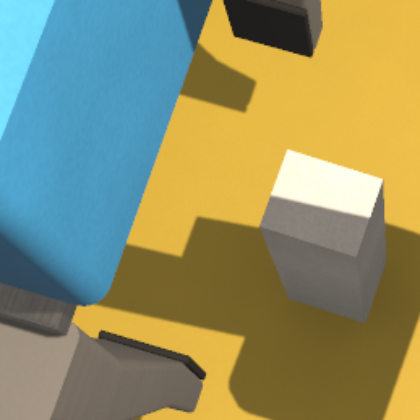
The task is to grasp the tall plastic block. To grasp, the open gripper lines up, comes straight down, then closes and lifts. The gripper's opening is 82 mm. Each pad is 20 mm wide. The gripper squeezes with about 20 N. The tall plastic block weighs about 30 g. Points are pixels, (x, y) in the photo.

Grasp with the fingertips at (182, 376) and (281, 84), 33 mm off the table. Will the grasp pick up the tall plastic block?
No
